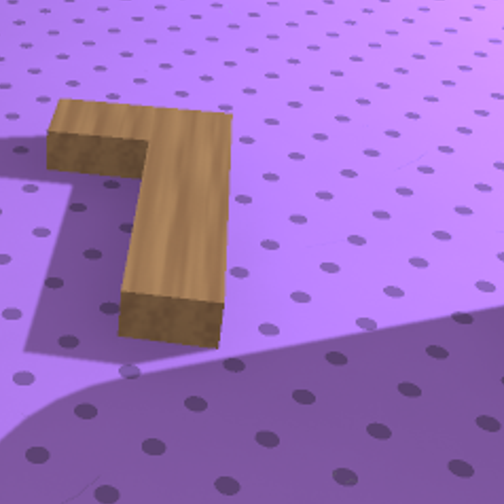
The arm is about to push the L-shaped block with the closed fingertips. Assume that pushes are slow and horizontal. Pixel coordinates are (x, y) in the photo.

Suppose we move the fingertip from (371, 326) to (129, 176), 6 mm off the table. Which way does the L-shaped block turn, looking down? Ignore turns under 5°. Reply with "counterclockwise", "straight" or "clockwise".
clockwise
